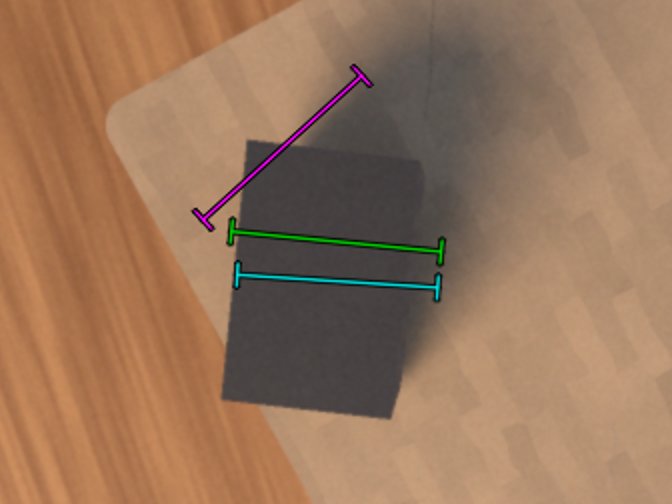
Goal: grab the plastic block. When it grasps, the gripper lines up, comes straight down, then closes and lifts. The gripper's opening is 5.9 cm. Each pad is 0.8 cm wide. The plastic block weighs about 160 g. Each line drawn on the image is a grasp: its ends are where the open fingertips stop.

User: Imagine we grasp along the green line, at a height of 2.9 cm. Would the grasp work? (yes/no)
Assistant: yes
